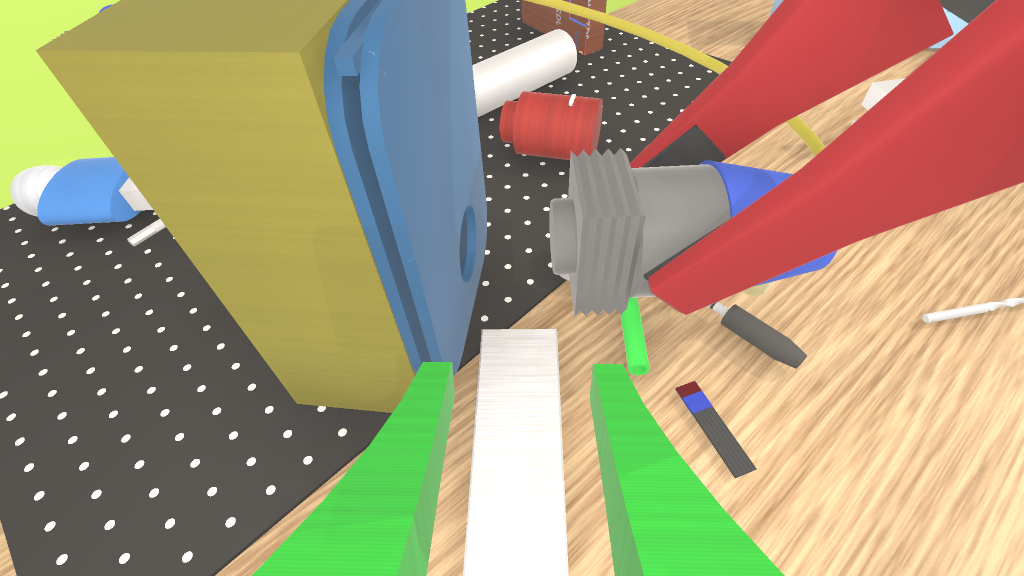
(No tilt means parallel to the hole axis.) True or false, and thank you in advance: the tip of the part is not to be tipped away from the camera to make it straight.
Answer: False
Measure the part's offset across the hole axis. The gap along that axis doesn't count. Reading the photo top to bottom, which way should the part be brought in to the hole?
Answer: Toward the bottom
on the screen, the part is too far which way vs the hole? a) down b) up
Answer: b
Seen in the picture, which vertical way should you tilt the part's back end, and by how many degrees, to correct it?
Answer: Down, 5.7°
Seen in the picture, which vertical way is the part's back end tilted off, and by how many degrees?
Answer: Up, 5.7°
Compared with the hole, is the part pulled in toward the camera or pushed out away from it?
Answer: Pulled in
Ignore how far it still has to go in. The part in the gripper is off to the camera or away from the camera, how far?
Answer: To the camera, 5 mm.
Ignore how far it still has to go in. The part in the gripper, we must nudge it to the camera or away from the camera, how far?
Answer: Away from the camera, 5 mm.
